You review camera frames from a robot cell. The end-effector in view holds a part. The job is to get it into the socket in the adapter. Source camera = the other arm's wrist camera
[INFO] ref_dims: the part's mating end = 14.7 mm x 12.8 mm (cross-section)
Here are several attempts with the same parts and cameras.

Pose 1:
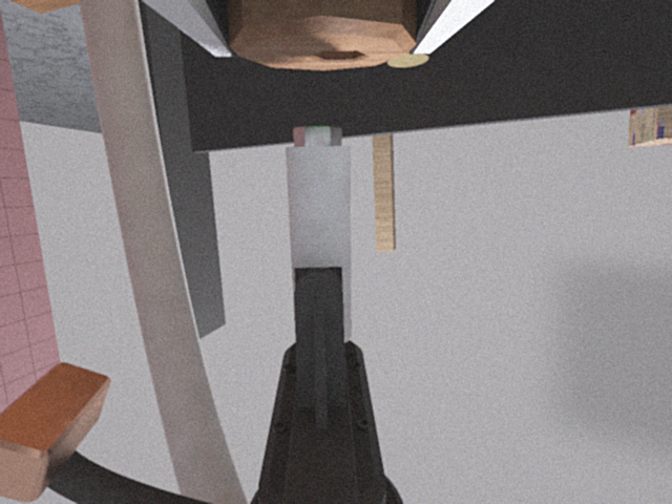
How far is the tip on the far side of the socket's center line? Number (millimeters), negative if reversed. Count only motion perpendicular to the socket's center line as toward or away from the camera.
+0.2
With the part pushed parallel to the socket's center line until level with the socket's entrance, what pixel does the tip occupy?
(315, 57)
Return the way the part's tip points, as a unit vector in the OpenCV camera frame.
[-0.02, -0.96, -0.28]

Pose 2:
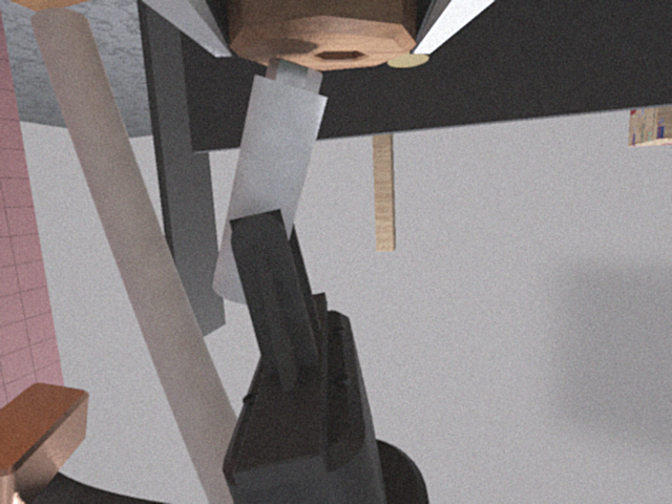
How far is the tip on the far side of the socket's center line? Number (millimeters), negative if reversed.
-9.4
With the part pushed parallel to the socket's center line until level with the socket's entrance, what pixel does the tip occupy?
(296, 50)
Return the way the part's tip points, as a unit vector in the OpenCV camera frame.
[0.28, -0.90, -0.34]

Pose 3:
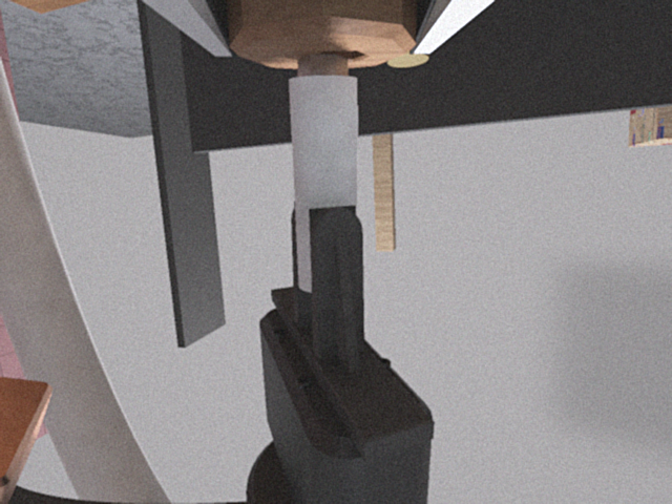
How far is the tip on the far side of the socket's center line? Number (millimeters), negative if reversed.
+0.1
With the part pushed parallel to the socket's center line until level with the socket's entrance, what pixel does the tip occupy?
(322, 57)
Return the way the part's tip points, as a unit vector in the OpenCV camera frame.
[-0.02, -0.95, -0.30]
